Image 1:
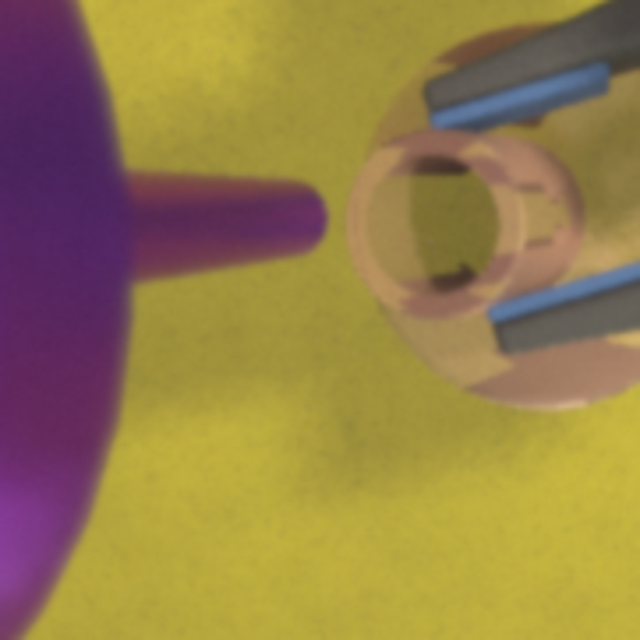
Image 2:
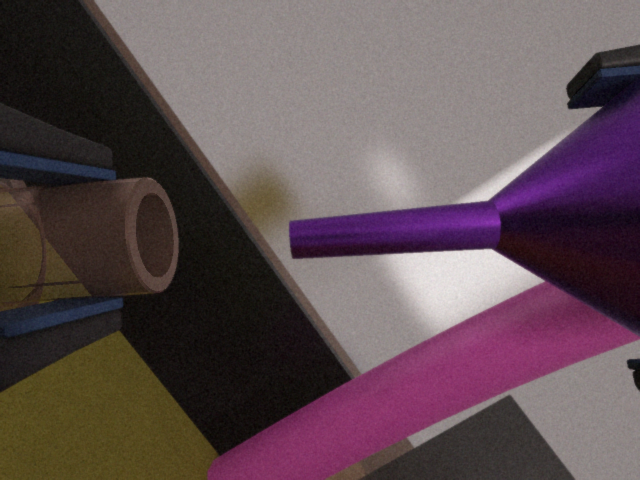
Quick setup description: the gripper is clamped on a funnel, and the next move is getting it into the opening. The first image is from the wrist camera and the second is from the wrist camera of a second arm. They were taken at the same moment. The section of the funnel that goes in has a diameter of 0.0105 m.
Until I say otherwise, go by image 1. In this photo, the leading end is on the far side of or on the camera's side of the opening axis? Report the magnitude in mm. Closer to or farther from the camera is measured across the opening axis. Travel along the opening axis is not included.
Far side, 5.7 mm
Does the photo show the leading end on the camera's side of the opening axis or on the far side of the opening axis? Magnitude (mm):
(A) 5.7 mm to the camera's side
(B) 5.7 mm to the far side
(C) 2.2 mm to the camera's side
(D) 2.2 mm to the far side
B
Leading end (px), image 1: (291, 218)
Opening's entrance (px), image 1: (431, 225)
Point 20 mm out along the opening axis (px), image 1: (369, 230)
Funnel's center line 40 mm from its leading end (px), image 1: (67, 230)
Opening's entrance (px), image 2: (156, 235)
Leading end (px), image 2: (291, 239)
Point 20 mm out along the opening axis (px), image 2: (252, 227)
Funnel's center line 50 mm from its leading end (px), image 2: (524, 222)
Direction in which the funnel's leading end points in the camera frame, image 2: [-1.00, 0.08, 0.03]
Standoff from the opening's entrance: 27.2 mm
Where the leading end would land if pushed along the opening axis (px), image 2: (168, 249)
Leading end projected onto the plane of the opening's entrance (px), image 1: (387, 213)
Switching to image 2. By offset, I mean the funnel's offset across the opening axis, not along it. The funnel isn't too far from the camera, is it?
Yes, it is.
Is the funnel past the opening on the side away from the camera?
Yes
